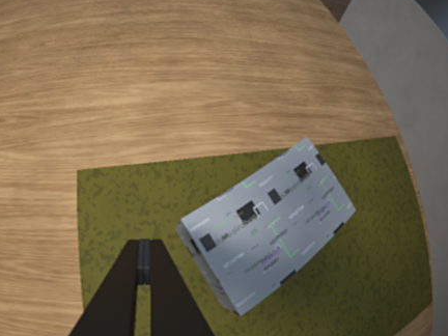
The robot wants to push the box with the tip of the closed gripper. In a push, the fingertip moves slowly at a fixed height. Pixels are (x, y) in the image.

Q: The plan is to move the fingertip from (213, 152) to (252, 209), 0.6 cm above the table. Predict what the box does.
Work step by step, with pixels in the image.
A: In the image, it goes mostly down.
The center of mass is at (271, 222). Projected to the push's height, it's at (262, 225).
The push's line passes through the center of mass.
Pushing down, through the center of mass, slides it with almost no turn.
Answer: It slides along with almost no turn.
